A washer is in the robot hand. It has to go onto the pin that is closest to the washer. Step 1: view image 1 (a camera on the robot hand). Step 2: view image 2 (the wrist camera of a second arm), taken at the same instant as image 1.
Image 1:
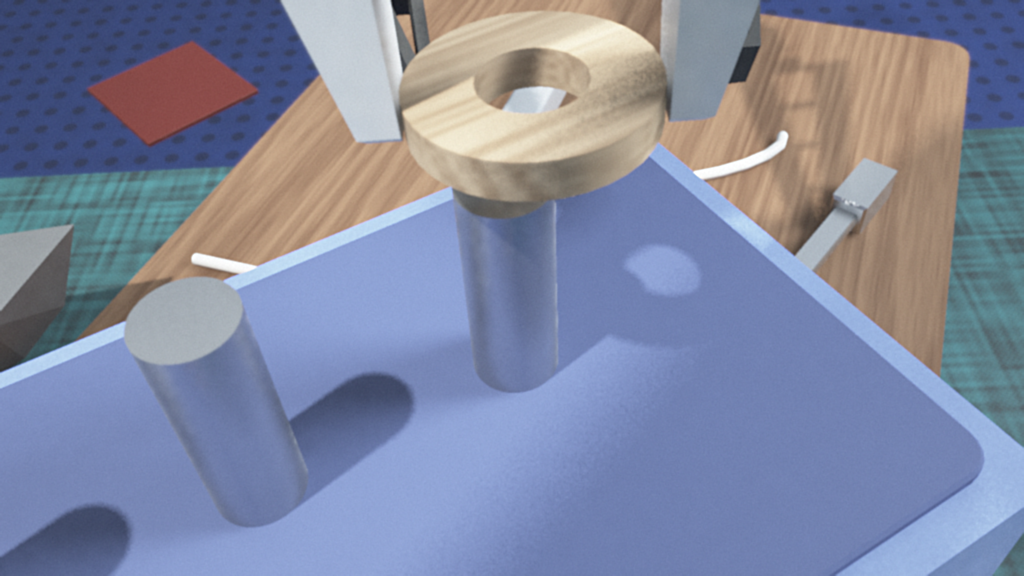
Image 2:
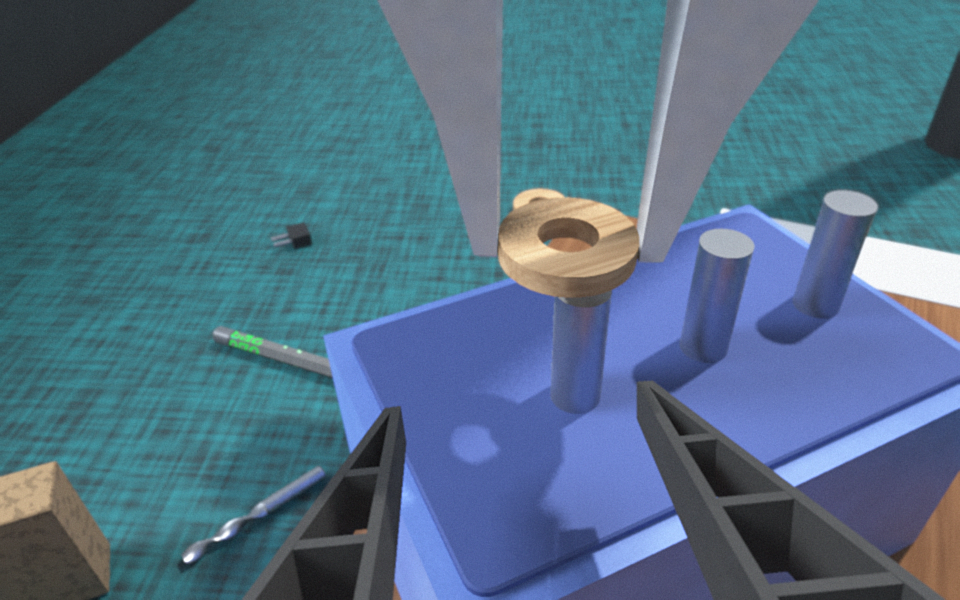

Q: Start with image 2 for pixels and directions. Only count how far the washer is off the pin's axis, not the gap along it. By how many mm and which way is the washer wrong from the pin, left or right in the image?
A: 5.2 mm left
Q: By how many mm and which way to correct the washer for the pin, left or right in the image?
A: 5.2 mm right
